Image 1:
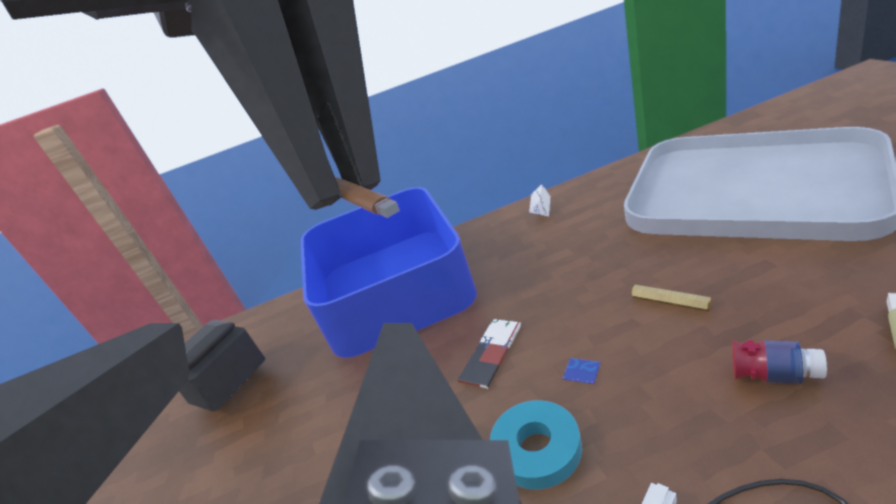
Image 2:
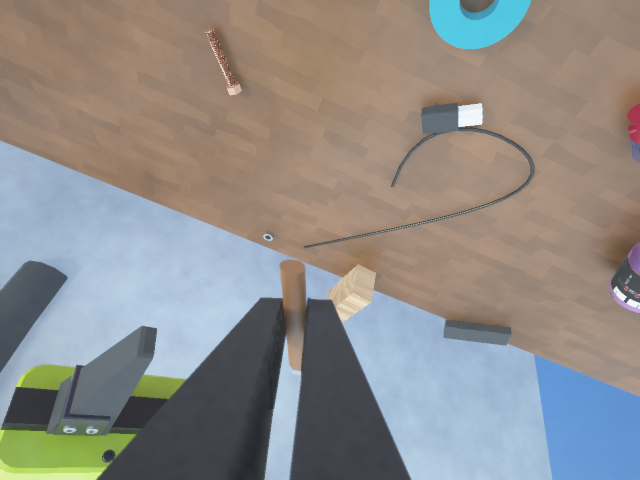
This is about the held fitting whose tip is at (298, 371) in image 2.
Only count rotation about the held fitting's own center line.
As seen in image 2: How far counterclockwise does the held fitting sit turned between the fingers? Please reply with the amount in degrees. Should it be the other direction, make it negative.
-10

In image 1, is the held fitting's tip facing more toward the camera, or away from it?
toward

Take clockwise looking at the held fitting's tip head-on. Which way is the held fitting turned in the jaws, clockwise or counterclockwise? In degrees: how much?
counterclockwise, 10°

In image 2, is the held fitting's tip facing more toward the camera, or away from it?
away
